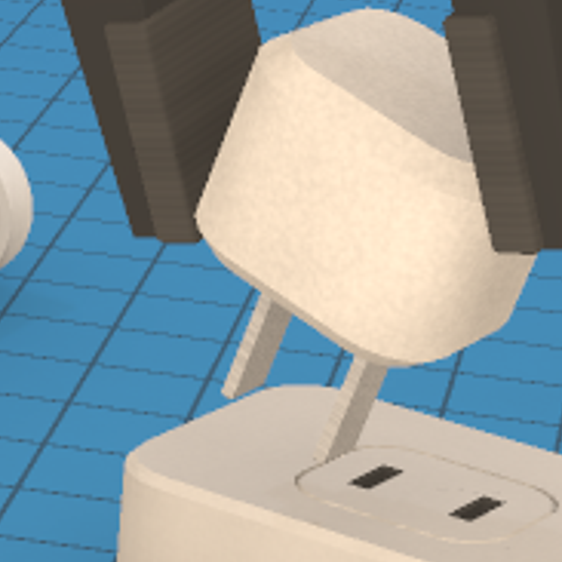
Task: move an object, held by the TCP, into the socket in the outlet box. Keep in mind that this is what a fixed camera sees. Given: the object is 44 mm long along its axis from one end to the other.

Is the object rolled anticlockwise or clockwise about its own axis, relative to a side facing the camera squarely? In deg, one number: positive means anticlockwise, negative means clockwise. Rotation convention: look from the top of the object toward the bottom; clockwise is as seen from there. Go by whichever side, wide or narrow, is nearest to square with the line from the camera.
-23.2
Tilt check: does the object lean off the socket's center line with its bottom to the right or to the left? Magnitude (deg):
Left, 15.2 deg
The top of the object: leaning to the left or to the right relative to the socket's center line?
Right
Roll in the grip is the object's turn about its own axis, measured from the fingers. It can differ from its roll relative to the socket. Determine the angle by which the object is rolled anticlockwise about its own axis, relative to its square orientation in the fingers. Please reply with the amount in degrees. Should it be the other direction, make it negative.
2.3
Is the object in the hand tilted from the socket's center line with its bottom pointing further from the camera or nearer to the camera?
Further
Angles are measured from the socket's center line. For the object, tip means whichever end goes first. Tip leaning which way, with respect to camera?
Away from the camera.
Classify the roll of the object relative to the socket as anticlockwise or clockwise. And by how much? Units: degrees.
Anticlockwise, 0.3 deg
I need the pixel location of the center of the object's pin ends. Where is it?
(286, 422)
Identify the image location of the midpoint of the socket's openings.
(426, 492)
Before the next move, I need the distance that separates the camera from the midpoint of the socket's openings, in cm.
40.6 cm
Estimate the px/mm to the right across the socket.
9.3
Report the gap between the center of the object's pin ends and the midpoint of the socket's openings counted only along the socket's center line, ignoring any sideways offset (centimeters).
0.7 cm
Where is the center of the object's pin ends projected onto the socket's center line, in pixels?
(432, 435)
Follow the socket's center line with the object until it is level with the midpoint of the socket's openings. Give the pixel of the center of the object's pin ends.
(281, 480)
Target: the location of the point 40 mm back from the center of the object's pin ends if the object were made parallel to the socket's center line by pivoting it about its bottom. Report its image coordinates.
(319, 64)
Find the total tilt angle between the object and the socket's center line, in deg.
18.9 deg
